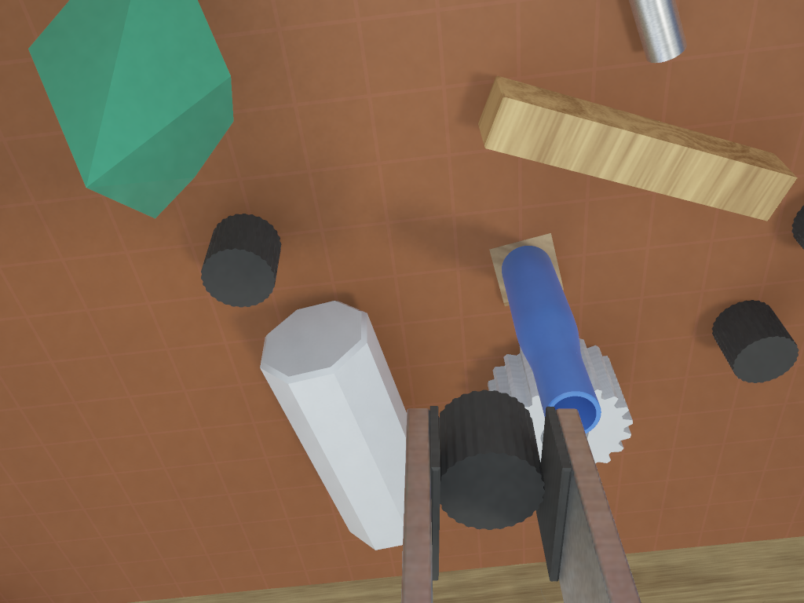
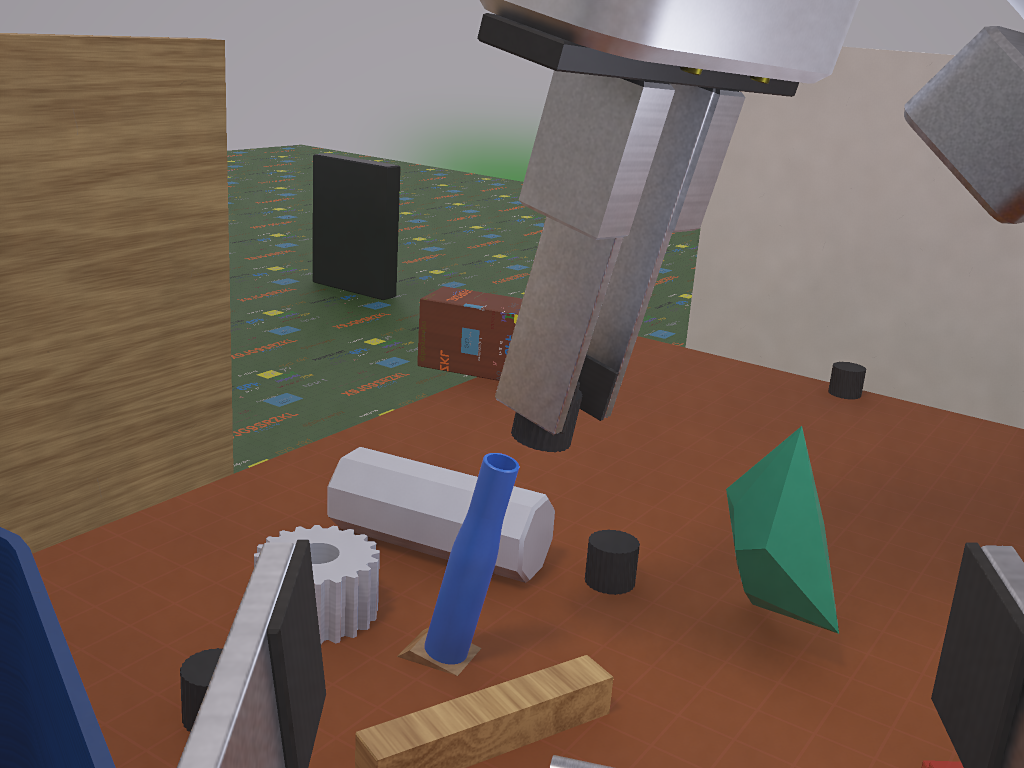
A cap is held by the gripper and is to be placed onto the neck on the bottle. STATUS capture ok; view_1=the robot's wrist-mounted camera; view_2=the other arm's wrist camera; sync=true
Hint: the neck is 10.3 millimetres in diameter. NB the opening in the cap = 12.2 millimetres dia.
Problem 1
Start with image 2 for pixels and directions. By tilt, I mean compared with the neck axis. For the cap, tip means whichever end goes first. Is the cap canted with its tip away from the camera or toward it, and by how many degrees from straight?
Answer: Tip toward the camera, 2.7°
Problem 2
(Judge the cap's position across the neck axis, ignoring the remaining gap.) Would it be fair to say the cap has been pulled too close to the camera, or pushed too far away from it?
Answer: pushed
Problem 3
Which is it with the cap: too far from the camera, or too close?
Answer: Too far from the camera, 14.2 mm.
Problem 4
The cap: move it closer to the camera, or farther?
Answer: Closer
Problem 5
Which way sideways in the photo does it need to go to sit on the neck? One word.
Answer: left
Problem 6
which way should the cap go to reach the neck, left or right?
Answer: left
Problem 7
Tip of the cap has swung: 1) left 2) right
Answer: 2
